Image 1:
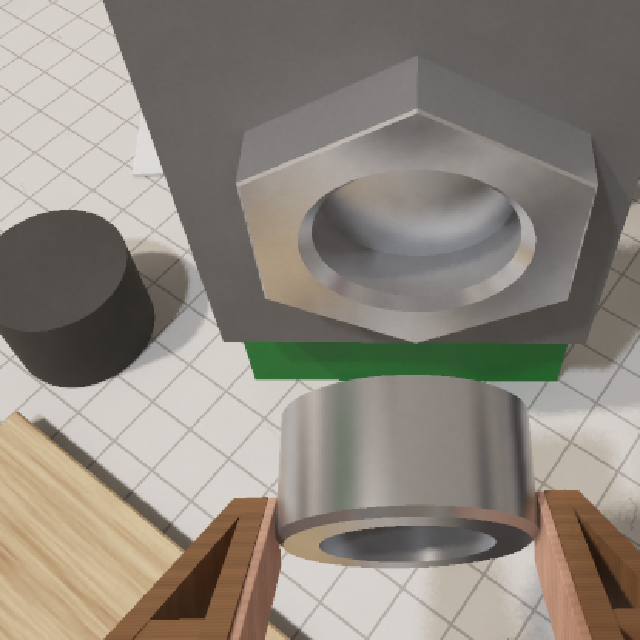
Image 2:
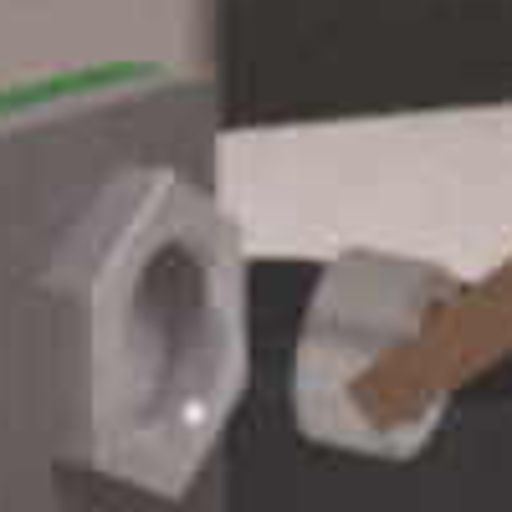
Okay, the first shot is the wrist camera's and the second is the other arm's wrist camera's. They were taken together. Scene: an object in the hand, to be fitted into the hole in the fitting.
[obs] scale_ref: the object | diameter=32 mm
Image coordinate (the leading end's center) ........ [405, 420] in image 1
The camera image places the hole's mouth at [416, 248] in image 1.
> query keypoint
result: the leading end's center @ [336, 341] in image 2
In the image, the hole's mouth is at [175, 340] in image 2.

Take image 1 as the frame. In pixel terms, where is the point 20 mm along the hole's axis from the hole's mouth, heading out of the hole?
[415, 362]
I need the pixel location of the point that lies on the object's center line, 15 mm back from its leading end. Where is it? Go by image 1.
[407, 539]
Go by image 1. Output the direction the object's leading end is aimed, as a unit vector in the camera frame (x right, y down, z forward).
[-0.02, -0.87, 0.49]
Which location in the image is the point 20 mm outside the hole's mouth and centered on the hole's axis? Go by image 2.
[280, 355]
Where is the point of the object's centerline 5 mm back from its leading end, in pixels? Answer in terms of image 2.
[365, 348]
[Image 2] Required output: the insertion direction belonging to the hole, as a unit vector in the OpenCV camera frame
[-0.89, -0.12, 0.43]
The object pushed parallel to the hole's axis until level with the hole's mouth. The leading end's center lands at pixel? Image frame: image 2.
[171, 319]
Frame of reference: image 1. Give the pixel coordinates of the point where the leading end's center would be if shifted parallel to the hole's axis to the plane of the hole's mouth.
[407, 232]
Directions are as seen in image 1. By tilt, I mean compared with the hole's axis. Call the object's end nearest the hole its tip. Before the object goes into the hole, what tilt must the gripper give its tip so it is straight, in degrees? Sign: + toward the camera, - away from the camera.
-6°
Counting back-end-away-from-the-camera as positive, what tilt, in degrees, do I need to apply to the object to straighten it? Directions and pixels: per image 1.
-6 degrees
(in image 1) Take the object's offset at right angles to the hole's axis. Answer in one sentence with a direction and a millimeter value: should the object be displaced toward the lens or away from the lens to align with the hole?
It should be displaced 4.1 mm away from the lens.
